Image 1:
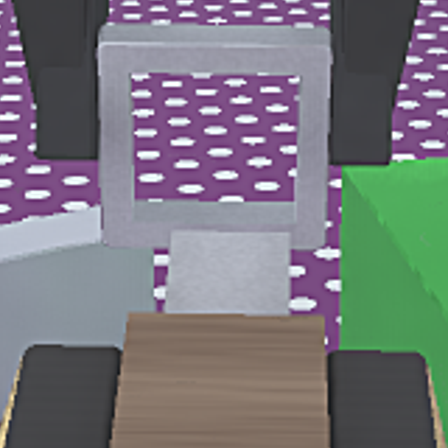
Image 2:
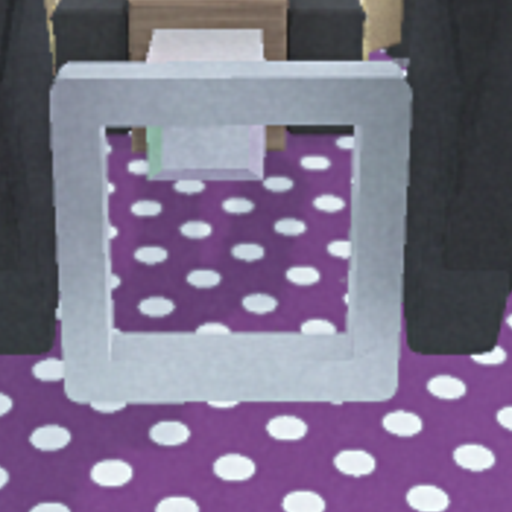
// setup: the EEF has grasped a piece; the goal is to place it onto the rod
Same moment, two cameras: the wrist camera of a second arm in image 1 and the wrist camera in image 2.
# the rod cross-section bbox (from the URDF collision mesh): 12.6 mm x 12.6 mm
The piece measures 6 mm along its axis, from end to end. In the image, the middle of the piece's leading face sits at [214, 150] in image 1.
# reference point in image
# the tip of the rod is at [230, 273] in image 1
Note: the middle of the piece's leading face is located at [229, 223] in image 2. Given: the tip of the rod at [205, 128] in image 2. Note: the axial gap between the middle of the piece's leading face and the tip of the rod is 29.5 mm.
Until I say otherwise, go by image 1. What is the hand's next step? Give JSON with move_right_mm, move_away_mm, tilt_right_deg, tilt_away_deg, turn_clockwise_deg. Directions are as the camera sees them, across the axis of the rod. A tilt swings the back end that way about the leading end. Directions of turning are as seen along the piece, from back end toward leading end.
{"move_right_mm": 2.6, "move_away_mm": -0.4, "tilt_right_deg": 1, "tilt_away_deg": 0, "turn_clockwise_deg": 0}
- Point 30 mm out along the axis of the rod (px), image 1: [235, 147]
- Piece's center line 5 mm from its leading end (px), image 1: [215, 132]
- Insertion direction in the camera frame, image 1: [0.00, 0.51, -0.86]
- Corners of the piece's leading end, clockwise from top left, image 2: [55, 61], [403, 59], [388, 371], [71, 373]
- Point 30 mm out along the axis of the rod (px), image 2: [199, 222]
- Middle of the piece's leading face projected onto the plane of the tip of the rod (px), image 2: [229, 130]
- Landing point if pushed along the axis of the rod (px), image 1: [206, 275]
